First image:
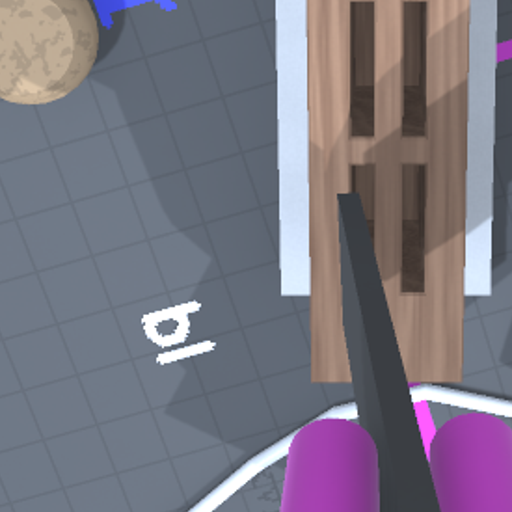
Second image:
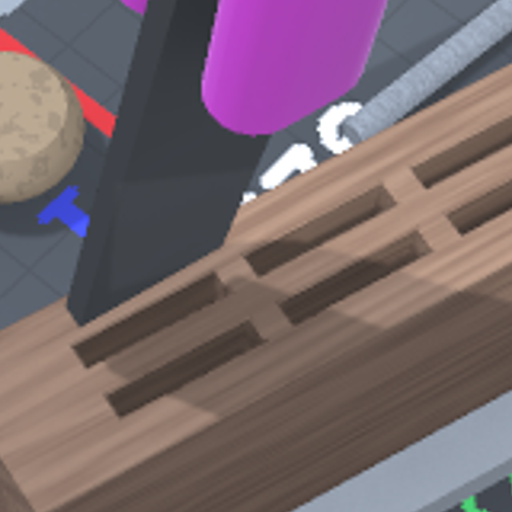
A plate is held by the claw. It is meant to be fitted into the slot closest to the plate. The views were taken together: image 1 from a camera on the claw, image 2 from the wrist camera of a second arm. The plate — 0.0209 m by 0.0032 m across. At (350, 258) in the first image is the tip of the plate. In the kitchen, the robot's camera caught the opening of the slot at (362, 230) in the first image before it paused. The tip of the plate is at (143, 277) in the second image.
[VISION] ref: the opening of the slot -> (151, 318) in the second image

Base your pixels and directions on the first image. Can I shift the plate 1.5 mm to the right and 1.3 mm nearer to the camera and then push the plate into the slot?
No. Tilt the plate's back end 6 deg to the left, pivoting on its tip. Twist it 2 deg clockwise, as seen from its back end. Then make that move, and guide it straight in.
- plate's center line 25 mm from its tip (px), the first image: (365, 331)
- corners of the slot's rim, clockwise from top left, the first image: (350, 165), (373, 165), (373, 293), (351, 293)
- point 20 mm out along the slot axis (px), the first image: (360, 280)
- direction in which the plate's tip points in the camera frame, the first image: [-0.12, -0.23, 0.97]
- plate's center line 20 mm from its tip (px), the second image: (171, 199)
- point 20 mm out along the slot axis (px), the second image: (170, 233)
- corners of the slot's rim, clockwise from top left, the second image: (72, 345), (215, 269), (230, 291), (87, 367)
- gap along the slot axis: 8.8 mm
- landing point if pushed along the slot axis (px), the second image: (136, 312)
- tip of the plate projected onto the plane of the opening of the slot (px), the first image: (352, 237)
